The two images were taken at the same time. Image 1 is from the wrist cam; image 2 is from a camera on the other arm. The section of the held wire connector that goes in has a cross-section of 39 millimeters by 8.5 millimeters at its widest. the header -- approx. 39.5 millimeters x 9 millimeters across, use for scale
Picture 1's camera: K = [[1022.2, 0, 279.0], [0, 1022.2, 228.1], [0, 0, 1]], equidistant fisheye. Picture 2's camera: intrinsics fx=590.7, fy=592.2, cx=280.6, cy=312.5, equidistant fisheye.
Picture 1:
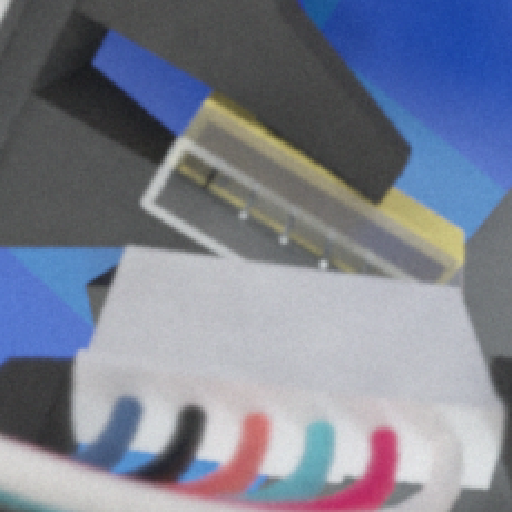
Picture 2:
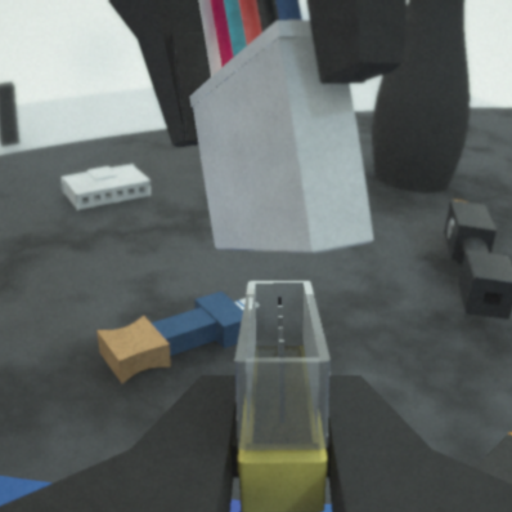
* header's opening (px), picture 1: [301, 257]
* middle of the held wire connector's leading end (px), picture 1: [289, 298]
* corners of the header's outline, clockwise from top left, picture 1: [184, 148], [451, 312], [411, 359], [151, 203]
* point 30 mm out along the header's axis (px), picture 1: [257, 396]
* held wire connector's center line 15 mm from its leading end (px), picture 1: [289, 361]
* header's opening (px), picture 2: [280, 312]
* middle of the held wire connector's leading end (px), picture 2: [280, 246]
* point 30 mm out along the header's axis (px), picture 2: [280, 113]
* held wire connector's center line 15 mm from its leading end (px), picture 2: [265, 147]
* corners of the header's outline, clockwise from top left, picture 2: [255, 282], [303, 282], [319, 357], [245, 358]
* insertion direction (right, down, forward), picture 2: [0.00, 0.96, 0.28]
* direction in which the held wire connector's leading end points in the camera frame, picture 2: [0.15, 0.97, 0.19]
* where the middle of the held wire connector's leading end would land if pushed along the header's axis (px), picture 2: [280, 312]
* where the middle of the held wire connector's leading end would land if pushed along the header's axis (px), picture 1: [302, 257]

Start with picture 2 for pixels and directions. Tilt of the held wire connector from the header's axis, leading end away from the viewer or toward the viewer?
toward

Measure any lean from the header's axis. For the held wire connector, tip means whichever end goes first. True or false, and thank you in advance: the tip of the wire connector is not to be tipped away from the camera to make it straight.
False

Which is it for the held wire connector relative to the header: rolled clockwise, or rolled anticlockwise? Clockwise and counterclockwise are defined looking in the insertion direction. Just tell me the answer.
anticlockwise

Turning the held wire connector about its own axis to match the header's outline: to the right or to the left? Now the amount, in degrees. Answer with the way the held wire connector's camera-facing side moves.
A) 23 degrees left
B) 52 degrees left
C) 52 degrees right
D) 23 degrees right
A

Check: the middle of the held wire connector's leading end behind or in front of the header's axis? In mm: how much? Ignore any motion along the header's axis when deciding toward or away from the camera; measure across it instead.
0.0 mm

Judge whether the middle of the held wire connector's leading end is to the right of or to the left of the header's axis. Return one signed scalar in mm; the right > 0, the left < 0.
0.0

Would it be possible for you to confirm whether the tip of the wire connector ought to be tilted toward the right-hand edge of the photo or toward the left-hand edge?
It ought to be tilted toward the left-hand edge.

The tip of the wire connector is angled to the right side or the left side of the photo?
It is angled to the right side.

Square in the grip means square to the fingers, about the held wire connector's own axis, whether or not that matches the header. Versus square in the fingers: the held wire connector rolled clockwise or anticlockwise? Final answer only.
clockwise
